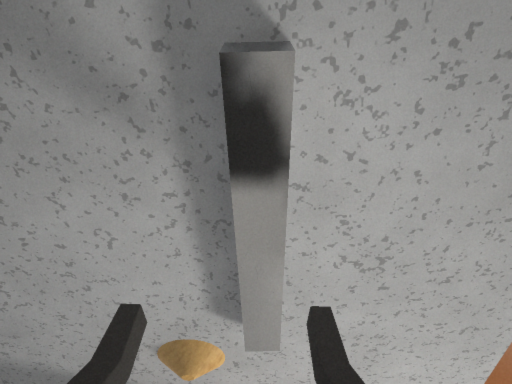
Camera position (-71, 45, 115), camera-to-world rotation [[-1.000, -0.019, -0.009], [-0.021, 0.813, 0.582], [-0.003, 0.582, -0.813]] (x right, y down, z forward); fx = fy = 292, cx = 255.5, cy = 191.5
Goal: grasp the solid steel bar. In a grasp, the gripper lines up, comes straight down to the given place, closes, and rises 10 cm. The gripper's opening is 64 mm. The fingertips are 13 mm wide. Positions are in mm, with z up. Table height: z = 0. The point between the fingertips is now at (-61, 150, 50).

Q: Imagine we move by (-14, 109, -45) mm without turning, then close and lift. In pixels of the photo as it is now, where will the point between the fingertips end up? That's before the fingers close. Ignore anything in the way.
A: (256, 342)

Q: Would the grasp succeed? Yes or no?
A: No

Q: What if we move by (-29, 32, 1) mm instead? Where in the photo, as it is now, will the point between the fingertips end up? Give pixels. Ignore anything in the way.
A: (293, 359)

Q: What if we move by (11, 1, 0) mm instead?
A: (199, 315)

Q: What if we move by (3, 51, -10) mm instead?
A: (226, 351)
